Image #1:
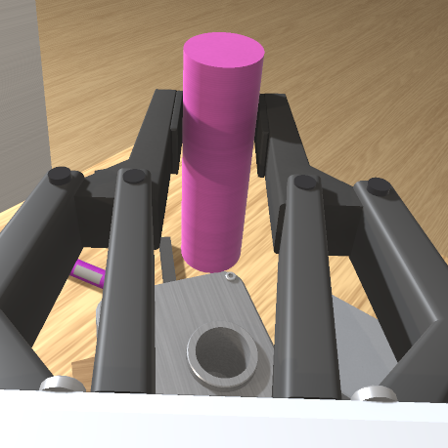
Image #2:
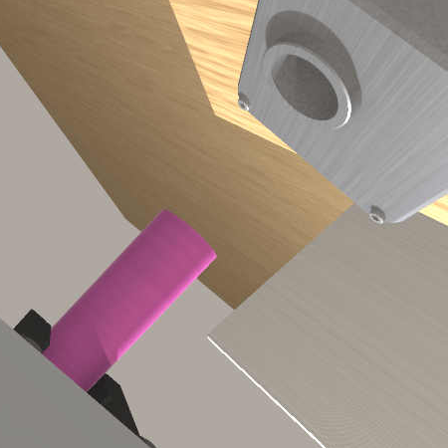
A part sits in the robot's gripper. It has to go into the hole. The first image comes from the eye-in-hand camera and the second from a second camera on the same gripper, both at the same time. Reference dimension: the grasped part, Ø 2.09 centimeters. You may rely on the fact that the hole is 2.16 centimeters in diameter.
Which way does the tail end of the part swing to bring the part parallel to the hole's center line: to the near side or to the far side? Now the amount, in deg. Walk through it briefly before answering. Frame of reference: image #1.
Leading end at [211, 249]
50 mm back along its center line: [218, 132]
If it were straight, that would be at [231, 133]
The difference has a component of 1.3 px to the near side
At about 1.95 px/mm, that's 1.3 / 1.95 = 0.7 mm
Its tail end leans asin(0.7 / 50) = 1° that way, so its leading end points to the far side
So: Far side, 1 deg
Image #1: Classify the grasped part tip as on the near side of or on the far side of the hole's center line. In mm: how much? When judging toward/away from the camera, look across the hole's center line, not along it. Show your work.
Image #1: leading end at [211, 249], hole at [223, 351]
Image #2: leading end at [188, 233], hole at [303, 88]
Let g be the gap along the axis, d the offset away from image #1's camera, and s the offset to the right in image #1
s ≈ -11.8 mm
In image #1 it looks 31.3 mm out along the axis: 0.53 g + 0.85 d + 0.05 s = 31.3
In image #2 it looks 45.4 mm out along the axis: 0.88 g + 0.44 d - 0.14 s = 45.4
Solving: g = 45.0 mm, d = 9.5 mm
So: Far side, 9.5 mm
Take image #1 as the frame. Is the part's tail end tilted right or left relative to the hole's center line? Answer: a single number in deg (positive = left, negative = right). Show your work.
Leading end at [211, 249]
50 mm back along its center line: [218, 132]
If it were straight, that would be at [231, 133]
The difference has a component of 12.3 px left
At about 3.45 px/mm, that's 12.3 / 3.45 = 3.6 mm
Its tail end leans asin(3.6 / 50) = 4° that way, so its leading end points right
So: 4
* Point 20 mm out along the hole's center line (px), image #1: [230, 321]
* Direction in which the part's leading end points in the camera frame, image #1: [-0.05, 0.79, 0.61]
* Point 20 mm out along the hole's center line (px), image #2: [245, 142]
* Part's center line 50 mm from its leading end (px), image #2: [72, 356]
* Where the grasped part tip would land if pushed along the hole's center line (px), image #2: [305, 126]
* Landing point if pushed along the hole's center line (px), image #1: [198, 324]
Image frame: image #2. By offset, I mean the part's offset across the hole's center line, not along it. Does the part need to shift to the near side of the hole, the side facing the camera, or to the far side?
near
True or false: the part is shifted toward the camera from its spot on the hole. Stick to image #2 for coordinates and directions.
False
